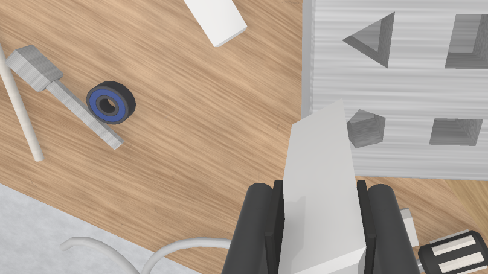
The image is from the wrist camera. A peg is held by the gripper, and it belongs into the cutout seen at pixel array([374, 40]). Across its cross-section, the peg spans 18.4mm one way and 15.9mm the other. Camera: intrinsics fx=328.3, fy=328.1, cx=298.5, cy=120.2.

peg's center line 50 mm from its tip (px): (328, 243)
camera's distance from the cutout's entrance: 12.8 cm
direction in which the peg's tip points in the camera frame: [0.06, -0.45, 0.89]
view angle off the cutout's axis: 16 degrees
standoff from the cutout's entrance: 28 mm
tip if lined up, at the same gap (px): (388, 62)
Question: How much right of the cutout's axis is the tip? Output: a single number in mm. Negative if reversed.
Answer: -23
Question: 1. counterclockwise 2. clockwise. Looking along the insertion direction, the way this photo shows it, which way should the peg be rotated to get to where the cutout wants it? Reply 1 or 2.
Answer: 2
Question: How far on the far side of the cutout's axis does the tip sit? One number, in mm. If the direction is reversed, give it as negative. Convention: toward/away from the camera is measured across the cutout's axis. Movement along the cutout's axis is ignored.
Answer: 14
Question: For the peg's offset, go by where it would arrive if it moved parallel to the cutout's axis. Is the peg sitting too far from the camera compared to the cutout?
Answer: Yes
